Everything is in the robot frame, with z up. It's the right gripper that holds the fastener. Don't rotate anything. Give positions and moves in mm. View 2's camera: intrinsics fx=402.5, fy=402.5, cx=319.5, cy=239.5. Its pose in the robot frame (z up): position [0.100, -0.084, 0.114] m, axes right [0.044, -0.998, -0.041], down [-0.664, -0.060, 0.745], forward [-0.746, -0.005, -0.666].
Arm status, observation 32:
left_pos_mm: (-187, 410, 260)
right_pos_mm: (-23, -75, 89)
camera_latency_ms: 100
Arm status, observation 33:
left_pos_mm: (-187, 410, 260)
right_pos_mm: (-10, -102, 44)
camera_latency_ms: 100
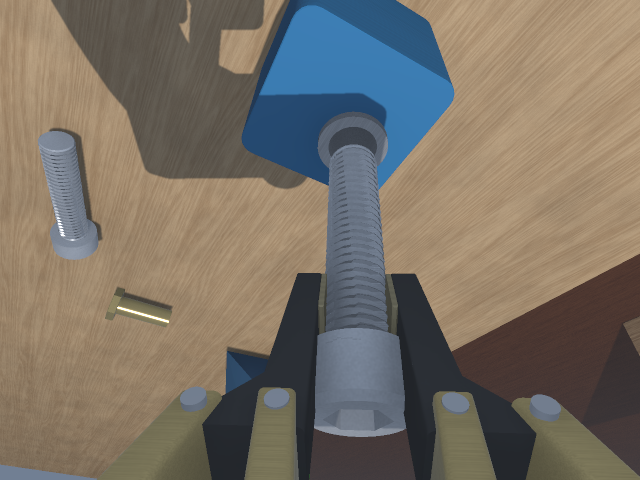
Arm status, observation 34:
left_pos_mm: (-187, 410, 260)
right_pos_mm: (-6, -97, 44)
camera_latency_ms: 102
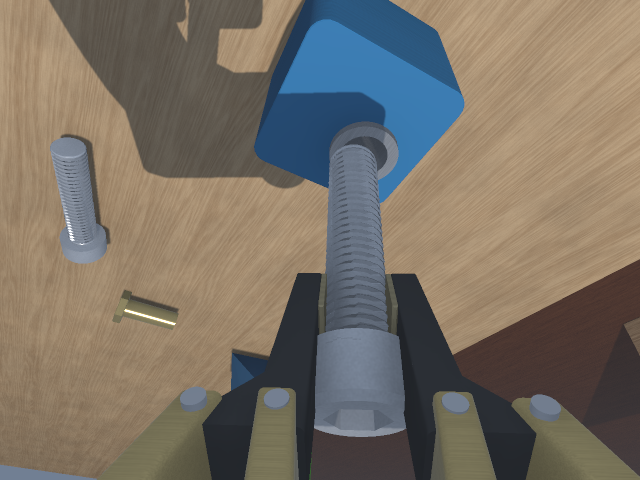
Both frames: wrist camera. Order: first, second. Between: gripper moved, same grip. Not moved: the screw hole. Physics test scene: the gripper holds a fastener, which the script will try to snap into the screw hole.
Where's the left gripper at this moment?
(-187, 410, 260)
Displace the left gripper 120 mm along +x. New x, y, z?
(-67, 410, 260)
